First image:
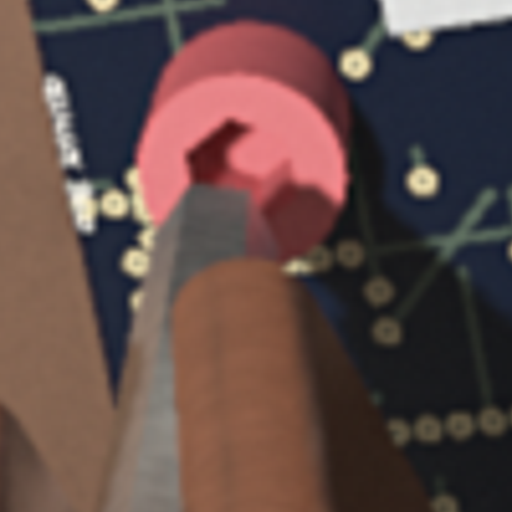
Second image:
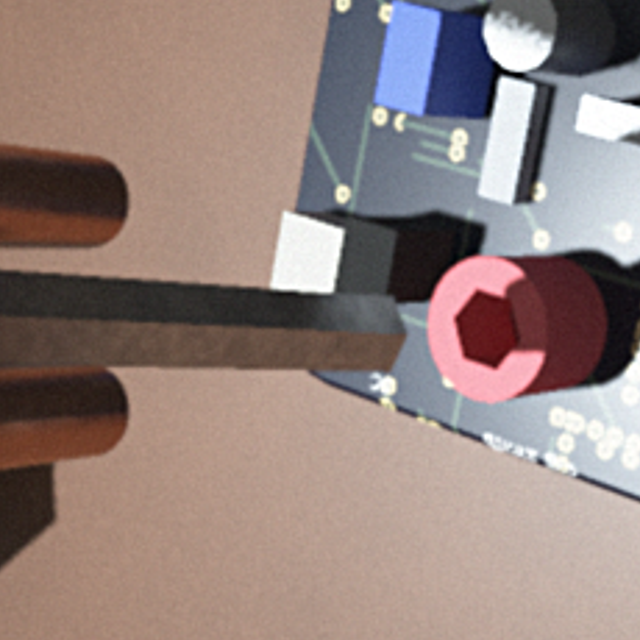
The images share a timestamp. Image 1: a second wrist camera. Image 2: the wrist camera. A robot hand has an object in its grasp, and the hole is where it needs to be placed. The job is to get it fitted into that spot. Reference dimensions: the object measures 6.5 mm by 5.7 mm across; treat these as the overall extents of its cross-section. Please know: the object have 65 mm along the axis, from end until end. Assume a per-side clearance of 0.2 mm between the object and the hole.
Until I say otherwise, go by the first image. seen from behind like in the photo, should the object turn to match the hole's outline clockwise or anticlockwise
clockwise

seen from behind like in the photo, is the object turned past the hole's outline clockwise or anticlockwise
anticlockwise

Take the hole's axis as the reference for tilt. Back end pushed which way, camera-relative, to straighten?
Away from the camera.

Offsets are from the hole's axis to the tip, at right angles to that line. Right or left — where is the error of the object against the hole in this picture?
Left

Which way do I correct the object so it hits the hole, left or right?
right

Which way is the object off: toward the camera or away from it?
Toward the camera, 1 mm.

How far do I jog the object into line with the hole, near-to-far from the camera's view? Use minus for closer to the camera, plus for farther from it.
+1 mm
